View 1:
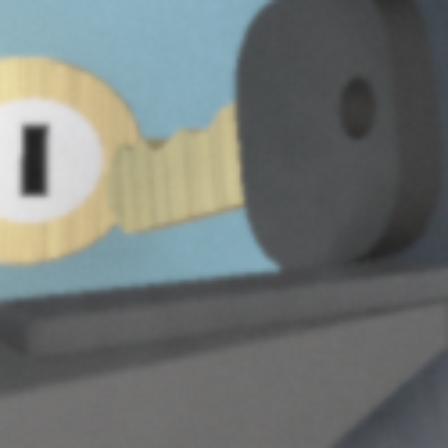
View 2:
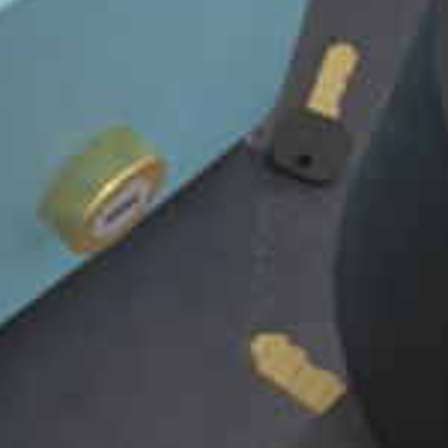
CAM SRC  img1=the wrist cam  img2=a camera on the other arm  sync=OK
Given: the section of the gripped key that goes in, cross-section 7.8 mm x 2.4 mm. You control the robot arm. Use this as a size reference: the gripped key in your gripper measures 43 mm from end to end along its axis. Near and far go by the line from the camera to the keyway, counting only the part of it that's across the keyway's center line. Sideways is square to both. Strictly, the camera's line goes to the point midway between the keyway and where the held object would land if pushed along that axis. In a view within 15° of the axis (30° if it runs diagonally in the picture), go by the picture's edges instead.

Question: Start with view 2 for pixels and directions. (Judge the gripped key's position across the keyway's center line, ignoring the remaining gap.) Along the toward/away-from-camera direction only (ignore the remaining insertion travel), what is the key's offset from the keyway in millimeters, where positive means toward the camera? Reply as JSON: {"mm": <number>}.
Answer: {"mm": 3}
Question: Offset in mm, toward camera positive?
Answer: 3 mm
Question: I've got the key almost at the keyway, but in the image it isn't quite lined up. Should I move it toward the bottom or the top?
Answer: top
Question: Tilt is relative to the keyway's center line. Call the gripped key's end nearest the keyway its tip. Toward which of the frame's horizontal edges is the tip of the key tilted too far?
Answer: Toward the bottom edge
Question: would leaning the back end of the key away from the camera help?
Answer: no
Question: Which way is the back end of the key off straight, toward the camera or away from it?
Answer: Away from the camera, by 9°.
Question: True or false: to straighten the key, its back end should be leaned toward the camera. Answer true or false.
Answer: true
